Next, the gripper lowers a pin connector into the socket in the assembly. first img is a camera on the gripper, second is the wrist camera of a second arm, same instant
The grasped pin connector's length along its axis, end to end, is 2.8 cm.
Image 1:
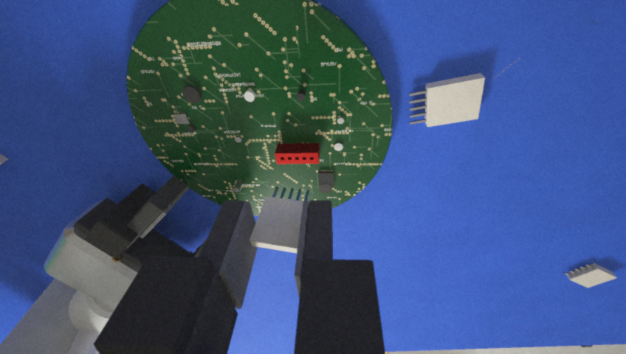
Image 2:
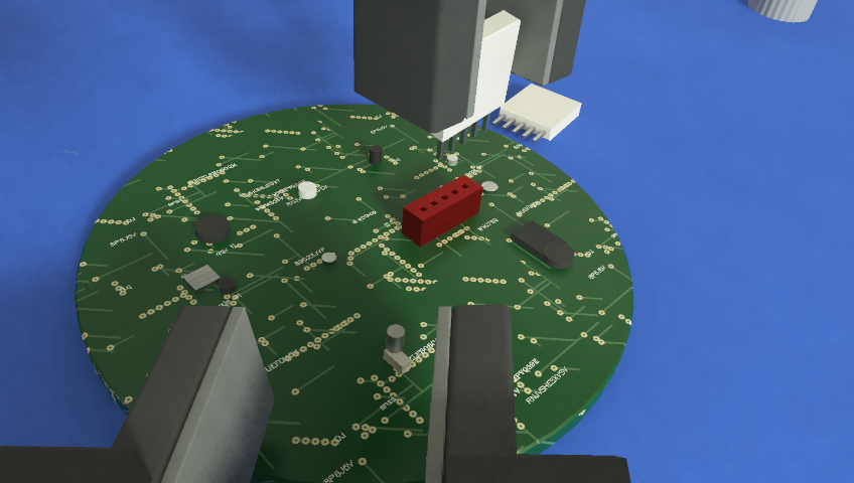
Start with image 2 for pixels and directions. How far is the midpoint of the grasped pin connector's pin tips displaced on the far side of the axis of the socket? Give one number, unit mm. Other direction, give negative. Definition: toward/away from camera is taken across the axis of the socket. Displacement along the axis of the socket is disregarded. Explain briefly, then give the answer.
Image 2: tip at (462, 142), socket at (444, 196)
Image 1: tip at (292, 188), socket at (296, 158)
Let g be the gap along the axis, d the offset away from image 2's camera, and s the offset to the right in image 2
s ≈ 2.4 mm
In image 2 it looks 12.1 mm out along the axis: 0.8 g + 0.61 d - 0.01 s = 12.1
In image 1 it looks 13.3 mm out along the axis: 0.64 g - 0.62 d + 0.45 s = 13.3
Solving: g = 16.9 mm, d = -2.3 mm
Answer: -2.3
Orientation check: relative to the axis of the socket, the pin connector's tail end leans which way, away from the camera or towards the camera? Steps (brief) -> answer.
If it were straight, the pin connector would be seen about 57° from end-on
It's seen about 47° from end-on
Its tail end leans 57 - 47 = 10° towards the camera, so its tip points away from the camera
Answer: towards
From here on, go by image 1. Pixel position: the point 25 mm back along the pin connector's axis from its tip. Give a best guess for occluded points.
(275, 240)
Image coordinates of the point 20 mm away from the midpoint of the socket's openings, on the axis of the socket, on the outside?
(291, 188)
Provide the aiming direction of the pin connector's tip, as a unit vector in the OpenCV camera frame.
[0.21, -0.74, 0.63]
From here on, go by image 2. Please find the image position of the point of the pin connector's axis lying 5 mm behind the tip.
(465, 125)
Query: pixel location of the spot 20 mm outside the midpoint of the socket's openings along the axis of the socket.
(453, 123)
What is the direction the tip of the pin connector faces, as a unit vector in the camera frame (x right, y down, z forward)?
[-0.07, 0.62, 0.78]
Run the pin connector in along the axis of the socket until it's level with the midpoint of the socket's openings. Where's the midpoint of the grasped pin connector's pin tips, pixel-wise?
(453, 203)
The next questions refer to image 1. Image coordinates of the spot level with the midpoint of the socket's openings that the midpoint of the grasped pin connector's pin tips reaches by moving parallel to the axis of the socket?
(297, 164)
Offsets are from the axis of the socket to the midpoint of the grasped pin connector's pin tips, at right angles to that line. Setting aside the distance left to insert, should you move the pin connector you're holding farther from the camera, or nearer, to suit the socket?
Nearer
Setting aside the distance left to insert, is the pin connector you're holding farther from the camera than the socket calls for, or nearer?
Farther
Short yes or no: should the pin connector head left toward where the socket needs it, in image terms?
Yes
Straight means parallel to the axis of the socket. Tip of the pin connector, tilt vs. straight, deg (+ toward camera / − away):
8°
